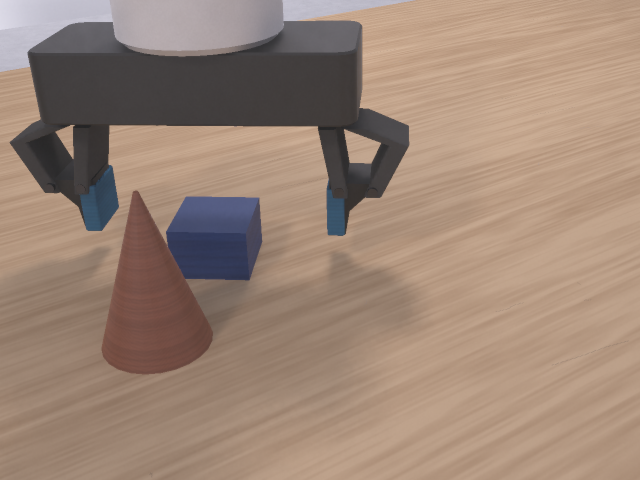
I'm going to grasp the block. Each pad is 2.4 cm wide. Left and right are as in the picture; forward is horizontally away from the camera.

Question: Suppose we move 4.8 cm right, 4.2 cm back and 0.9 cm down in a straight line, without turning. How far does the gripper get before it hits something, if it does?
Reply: About 4.6 cm
